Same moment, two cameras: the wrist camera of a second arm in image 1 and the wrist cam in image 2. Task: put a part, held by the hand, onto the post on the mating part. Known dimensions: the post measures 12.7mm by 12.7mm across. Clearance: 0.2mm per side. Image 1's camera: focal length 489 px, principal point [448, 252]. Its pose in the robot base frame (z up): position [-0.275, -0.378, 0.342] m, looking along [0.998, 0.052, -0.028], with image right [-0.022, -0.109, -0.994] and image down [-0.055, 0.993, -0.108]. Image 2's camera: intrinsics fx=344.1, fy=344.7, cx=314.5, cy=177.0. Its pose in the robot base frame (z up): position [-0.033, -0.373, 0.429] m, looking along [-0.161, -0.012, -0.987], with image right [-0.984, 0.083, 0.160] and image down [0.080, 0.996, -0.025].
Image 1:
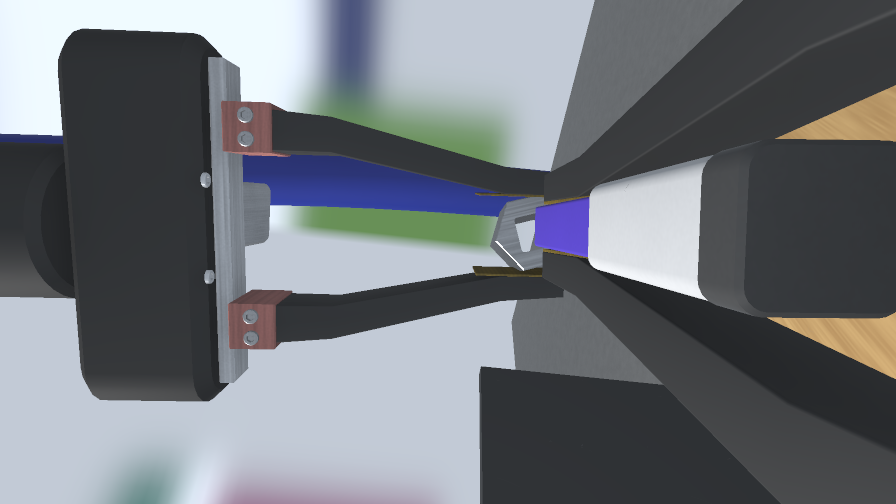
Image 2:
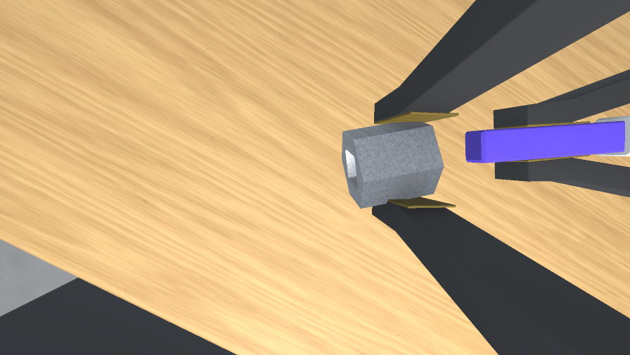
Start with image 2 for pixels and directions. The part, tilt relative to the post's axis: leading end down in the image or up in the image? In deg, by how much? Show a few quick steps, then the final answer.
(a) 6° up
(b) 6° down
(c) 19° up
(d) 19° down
Leading end at [424, 155]
20 mm back along its center line: [374, 164]
If it were straight, that would be at [374, 159]
The difference has a component of 5.7 px down in the image
At about 2.67 px/mm, that's 5.7 / 2.67 = 2.1 mm
Its rear end leans asin(2.1 / 20) = 6° that way, so its leading end points up in the image
Answer: a
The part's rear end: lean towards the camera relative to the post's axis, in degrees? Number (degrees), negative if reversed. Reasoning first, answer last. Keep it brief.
If it were straight, the part would be seen about 64° from end-on
It's seen about 65° from end-on
Its rear end leans 65 - 64 = 1° away from the camera, so its leading end points towards the camera
Answer: -1
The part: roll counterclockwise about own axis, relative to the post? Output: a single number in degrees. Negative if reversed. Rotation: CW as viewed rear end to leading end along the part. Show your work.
Across its leading end, its midline runs from [423, 121] to [425, 187]
Matched to the post, that would run from [419, 121] to [428, 188]
So it's rolled about 14° clockwise
Answer: -14
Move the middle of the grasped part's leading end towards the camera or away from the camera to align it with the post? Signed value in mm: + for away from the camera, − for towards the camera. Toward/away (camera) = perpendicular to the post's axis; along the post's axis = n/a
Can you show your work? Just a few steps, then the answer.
Image 2: leading end at [424, 155], post at [472, 147]
Image 1: leading end at [535, 231], post at [553, 226]
Let g be the gap along the axis, d the offset away from image 2's camera, and s the offset downward in image 2
s ≈ 1.9 mm
In image 2 it looks 17.1 mm out along the axis: 0.83 g + 0.55 d = 17.1
In image 1 it looks 6.6 mm out along the axis: 0.22 g - 0.97 d + 0.04 s = 6.6
Solving: g = 21.8 mm, d = -1.8 mm
Answer: 1.8
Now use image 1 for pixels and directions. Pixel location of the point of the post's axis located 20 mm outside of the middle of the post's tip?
[541, 226]
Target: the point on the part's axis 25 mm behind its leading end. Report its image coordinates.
[525, 237]
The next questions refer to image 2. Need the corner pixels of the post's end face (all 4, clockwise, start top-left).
[464, 134], [481, 132], [481, 160], [465, 160]
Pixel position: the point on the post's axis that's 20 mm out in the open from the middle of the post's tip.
[425, 150]
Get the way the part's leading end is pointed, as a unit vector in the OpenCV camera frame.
[0.98, -0.18, 0.12]
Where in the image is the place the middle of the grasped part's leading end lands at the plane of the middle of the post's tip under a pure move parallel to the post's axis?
[475, 151]
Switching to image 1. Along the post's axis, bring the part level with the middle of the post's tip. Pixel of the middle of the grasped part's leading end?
[548, 232]
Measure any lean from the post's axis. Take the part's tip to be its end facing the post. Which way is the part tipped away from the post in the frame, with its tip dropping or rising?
rising
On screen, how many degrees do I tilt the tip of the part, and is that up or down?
6°, down
